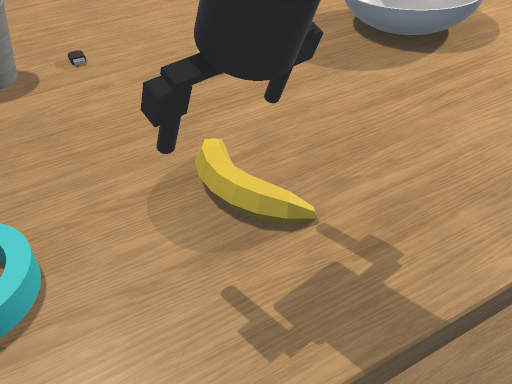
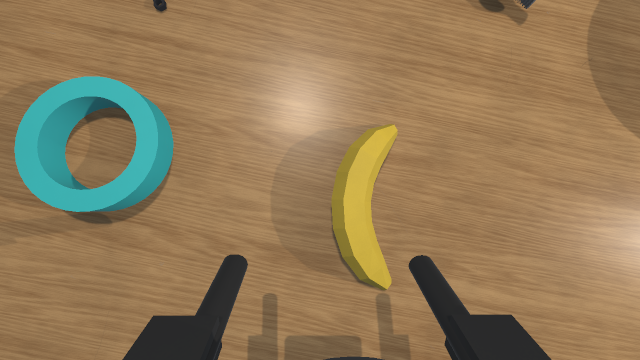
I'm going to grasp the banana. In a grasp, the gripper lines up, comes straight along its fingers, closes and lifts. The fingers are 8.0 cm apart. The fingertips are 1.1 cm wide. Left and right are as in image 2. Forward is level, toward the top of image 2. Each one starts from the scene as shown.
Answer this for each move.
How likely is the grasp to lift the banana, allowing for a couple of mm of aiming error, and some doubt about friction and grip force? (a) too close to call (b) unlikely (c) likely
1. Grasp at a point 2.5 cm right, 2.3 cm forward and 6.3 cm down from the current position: b
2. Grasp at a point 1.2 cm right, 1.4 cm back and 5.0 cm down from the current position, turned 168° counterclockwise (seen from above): b
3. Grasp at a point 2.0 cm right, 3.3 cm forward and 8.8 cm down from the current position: a
